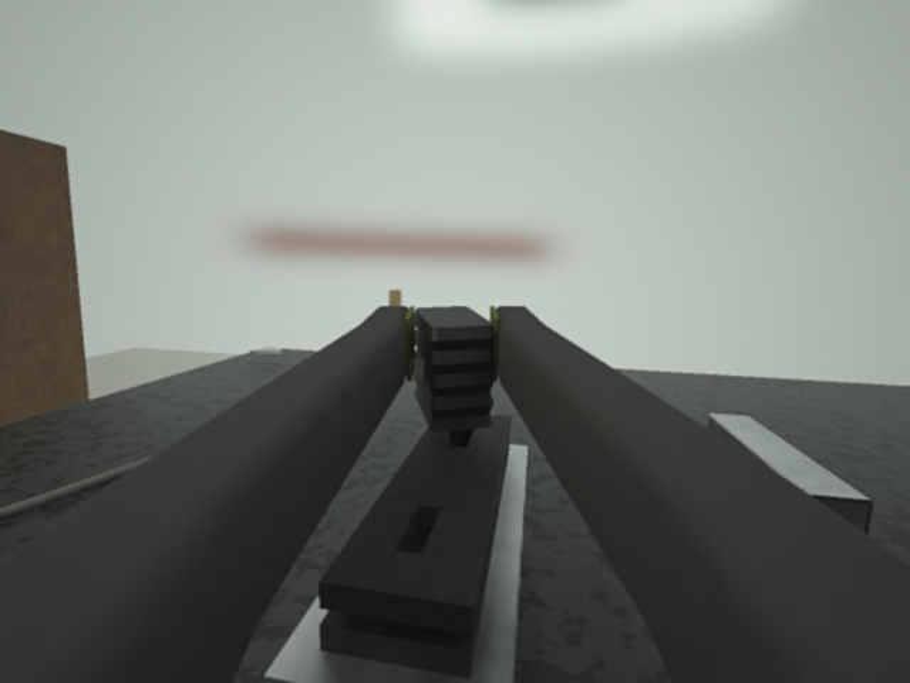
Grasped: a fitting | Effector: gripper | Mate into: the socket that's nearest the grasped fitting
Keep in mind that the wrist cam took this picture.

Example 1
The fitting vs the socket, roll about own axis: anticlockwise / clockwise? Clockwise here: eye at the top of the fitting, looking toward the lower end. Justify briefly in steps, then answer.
Across its lower end, its midline runs from (443,432) to (457,430)
Matched to the socket, that would run from (443,430) to (457,431)
So it's rolled about 24° anticlockwise
So: anticlockwise
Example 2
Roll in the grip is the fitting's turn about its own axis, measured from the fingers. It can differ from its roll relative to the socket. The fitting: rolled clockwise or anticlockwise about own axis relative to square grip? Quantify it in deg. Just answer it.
anticlockwise, 14°
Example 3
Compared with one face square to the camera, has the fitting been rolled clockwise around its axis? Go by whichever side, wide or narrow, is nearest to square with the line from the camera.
no
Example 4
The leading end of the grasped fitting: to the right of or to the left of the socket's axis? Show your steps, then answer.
Lower end at (450,431), socket at (462,436)
Gap along the axis ≈ 0.9 mm
Pushed straight in, it lands at (450,434)
Its miss has a component of 11.4 px to the left
Scale that way ≈ 3.46 px/mm
Offset = 11.4 / 3.46 = 3.3 mm
So: left
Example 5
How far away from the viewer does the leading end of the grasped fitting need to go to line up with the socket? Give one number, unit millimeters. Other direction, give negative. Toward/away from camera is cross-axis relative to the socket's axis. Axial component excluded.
-1.2
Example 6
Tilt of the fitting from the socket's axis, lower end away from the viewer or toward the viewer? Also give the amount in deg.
away, 5°
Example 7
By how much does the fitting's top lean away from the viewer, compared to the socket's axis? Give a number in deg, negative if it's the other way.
-5
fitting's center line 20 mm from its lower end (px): (451,365)
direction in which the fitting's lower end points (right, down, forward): [-0.01, 0.97, 0.24]
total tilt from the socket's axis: 6°
